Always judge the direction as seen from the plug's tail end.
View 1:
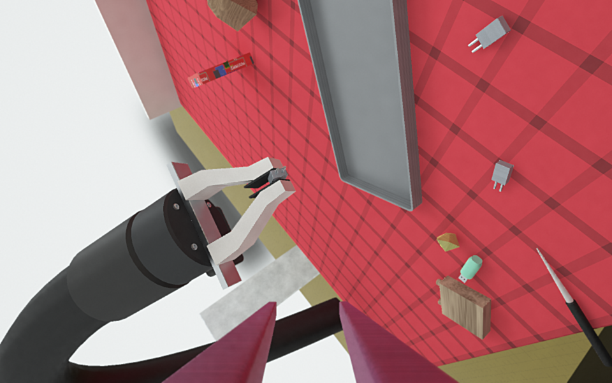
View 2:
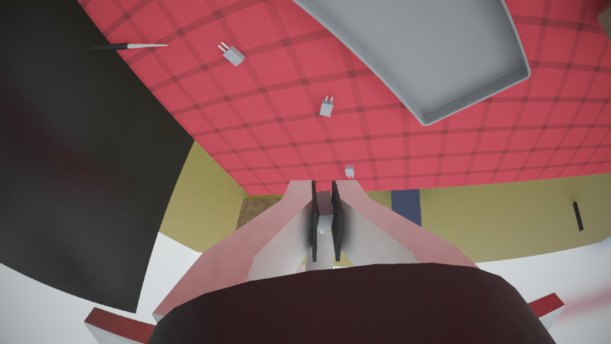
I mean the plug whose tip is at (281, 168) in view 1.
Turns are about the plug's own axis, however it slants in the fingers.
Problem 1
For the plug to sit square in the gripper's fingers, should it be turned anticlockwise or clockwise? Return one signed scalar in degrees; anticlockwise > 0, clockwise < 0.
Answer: -7
